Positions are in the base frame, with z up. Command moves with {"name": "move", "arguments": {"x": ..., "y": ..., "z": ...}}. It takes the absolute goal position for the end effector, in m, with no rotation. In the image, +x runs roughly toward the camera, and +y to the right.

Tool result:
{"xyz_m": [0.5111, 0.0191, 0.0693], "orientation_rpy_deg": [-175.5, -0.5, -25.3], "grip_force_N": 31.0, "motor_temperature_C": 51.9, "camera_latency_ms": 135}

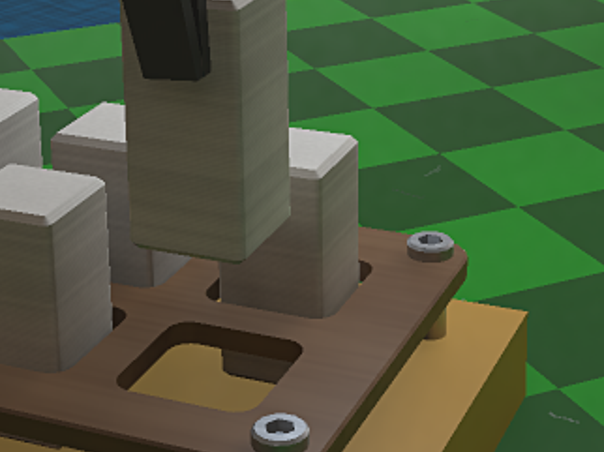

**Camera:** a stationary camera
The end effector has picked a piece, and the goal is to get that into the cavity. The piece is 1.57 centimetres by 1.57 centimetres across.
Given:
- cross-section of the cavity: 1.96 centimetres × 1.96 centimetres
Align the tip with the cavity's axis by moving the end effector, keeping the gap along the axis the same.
{"name": "move", "arguments": {"x": 0.5117, "y": 0.0184, "z": 0.0693}}
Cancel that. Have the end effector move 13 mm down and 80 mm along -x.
{"name": "move", "arguments": {"x": 0.4311, "y": 0.0191, "z": 0.0563}}
